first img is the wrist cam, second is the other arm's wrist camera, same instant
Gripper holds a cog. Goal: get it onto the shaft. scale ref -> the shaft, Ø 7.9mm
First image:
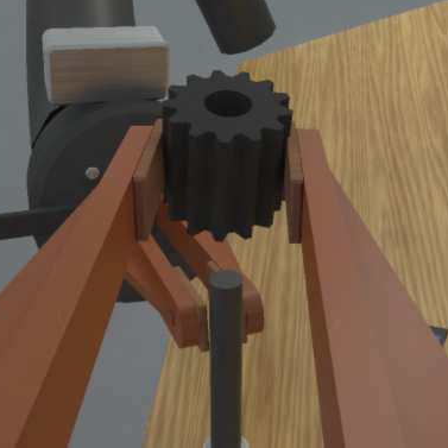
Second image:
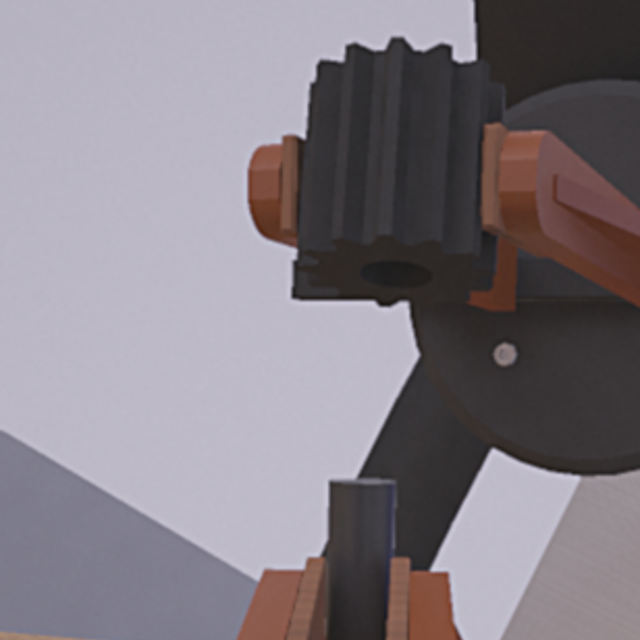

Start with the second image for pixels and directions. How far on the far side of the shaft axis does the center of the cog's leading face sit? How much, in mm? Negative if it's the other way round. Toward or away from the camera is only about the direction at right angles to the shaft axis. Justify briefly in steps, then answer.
The second image: leading end at (396, 275), shaft at (362, 481)
The first image: leading end at (222, 199), shaft at (226, 279)
Let g be the gap along the axis, d the offset away from the second image's camera, and s the offset to the right in the second image
s ≈ 3.5 mm
In the second image it looks 24.9 mm out along the axis: 1.0 g + 0.07 d = 24.9
In the first image it looks 15.8 mm out along the axis: 0.84 g - 0.51 d - 0.18 s = 15.8
Solving: g = 24.3 mm, d = 7.9 mm
Answer: 7.9

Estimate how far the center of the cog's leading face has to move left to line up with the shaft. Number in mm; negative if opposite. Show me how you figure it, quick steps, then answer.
Leading end at (396, 275), shaft at (362, 481)
Gap along the axis ≈ 24.4 mm
Pushed straight on, it lands at (391, 477)
Its miss has a component of 29.0 px right
Scale that way ≈ 8.38 px/mm
Offset = 29.0 / 8.38 = 3.5 mm
Answer: 3.5

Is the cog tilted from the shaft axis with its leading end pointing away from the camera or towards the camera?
Towards

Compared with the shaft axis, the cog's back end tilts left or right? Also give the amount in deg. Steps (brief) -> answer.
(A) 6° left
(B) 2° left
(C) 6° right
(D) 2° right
Leading end at (396, 275)
20 mm back along its center line: (406, 119)
If it were straight, that would be at (400, 103)
The difference has a component of 6.5 px right
At about 8.28 px/mm, that's 6.5 / 8.28 = 0.8 mm
Its back end leans asin(0.8 / 20) = 2° that way, so its leading end points left
Answer: D
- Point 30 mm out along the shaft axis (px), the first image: (226, 158)
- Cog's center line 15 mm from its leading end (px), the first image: (225, 141)
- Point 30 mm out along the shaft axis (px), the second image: (367, 216)
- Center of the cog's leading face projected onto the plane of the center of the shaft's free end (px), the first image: (222, 300)

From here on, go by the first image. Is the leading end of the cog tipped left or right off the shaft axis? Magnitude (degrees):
3° left

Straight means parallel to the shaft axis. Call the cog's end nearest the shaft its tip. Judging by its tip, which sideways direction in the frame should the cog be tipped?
Right
